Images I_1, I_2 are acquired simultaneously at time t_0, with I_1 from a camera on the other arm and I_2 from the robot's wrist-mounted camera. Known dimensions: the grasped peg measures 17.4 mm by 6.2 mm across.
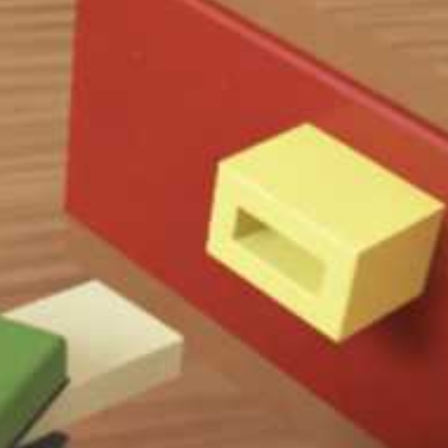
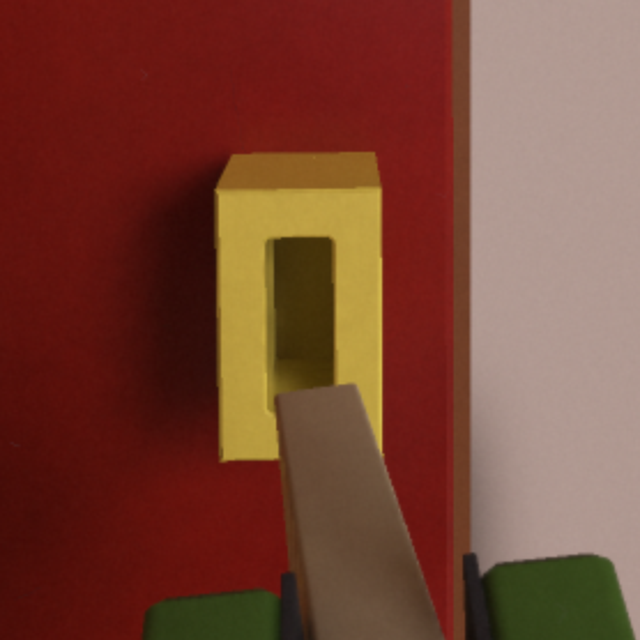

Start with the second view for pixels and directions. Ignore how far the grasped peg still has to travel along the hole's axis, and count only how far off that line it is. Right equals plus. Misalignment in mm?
3.1 mm

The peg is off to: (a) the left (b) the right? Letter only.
b

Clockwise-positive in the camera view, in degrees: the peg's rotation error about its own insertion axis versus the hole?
-4°

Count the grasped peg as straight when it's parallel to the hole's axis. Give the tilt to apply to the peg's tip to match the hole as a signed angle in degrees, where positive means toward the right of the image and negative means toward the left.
+6°

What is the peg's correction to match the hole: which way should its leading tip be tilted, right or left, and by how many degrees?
Right, 6 degrees

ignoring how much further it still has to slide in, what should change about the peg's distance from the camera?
make it closer

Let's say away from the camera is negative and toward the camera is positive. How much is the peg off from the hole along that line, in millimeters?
-2.6 mm

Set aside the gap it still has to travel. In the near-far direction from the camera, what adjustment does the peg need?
Move it nearer the camera.
